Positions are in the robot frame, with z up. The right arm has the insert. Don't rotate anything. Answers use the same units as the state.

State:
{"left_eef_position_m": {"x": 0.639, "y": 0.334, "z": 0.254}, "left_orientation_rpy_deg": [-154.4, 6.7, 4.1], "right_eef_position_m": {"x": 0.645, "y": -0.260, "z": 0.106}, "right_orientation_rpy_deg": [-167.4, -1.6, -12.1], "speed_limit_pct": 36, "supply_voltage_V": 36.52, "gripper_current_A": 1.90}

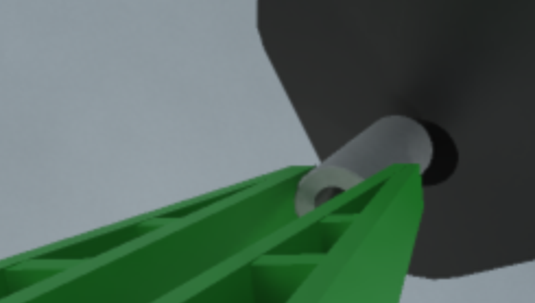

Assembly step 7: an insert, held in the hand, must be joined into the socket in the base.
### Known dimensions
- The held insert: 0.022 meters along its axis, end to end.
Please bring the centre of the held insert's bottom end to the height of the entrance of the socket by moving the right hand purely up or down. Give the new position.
{"x": 0.645, "y": -0.260, "z": 0.101}
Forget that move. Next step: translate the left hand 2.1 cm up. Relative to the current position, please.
{"x": 0.000, "y": 0.000, "z": 0.021}
